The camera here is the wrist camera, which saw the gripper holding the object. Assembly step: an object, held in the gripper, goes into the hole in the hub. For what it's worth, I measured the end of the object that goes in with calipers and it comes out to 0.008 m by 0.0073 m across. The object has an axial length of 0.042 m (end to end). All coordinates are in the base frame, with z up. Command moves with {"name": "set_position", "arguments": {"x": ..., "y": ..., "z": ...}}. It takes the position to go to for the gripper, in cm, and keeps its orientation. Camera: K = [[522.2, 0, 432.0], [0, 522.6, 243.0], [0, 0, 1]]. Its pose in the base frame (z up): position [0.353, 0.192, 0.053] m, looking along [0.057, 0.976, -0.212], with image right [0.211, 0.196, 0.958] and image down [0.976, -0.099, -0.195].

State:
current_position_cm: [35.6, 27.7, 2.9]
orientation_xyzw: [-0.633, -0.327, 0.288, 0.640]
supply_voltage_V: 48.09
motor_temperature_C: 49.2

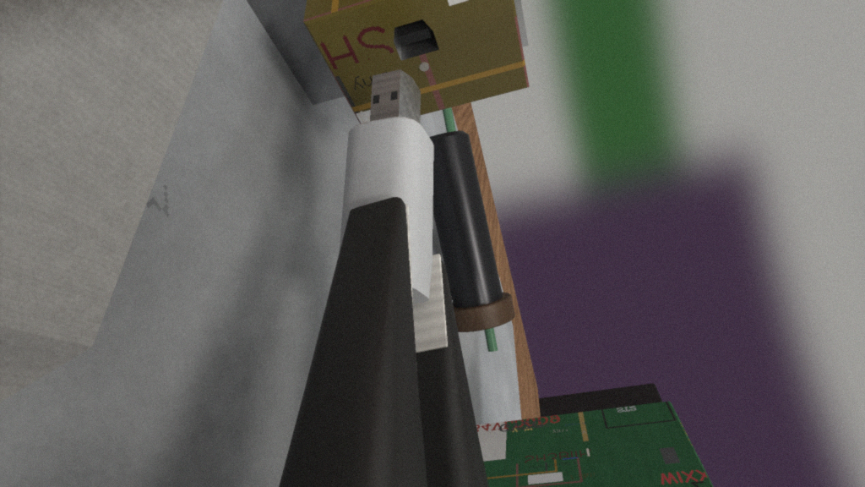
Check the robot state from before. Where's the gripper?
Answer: [35.6, 27.7, 2.9]

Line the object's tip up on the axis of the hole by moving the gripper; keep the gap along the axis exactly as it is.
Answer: {"name": "set_position", "arguments": {"x": 35.6, "y": 27.7, "z": 3.3}}

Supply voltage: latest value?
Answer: 48.09 V
